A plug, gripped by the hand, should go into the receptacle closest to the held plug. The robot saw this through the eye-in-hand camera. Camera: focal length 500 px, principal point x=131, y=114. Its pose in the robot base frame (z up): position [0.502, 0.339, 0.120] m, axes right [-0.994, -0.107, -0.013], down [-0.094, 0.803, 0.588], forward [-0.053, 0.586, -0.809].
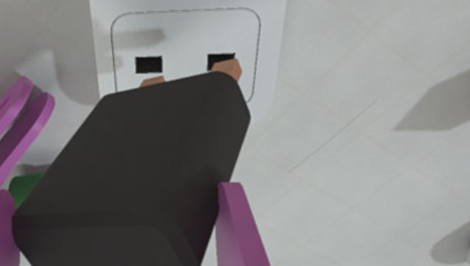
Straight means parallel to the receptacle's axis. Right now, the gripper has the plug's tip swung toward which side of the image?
Right
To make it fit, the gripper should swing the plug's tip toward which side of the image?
Left
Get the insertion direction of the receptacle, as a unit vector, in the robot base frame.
[0.00, 0.00, -1.00]
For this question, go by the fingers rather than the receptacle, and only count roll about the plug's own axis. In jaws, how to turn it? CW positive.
+23.6°
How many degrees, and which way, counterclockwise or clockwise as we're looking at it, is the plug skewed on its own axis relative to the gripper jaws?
23.6 degrees counterclockwise
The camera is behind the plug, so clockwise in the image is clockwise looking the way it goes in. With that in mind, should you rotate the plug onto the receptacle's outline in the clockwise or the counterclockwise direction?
Rotate it in the clockwise direction.
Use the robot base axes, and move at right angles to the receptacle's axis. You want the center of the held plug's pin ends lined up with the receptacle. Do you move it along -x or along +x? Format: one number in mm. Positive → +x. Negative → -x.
-1
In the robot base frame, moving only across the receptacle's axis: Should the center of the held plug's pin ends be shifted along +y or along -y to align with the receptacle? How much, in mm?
+y, 6 mm
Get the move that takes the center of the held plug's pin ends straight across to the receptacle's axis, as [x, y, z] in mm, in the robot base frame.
[-0.5, 6.2, 0.0]
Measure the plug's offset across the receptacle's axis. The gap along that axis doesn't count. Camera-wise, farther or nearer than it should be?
Nearer
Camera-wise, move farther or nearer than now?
Farther
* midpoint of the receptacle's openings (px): x=184, y=63
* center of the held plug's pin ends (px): x=191, y=74
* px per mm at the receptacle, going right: 3.3
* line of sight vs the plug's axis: 35.6 degrees
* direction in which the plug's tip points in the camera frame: [0.37, -0.57, 0.73]
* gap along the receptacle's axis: 17 mm
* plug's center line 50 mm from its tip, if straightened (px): x=213, y=212
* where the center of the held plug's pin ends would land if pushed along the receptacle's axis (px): x=186, y=45
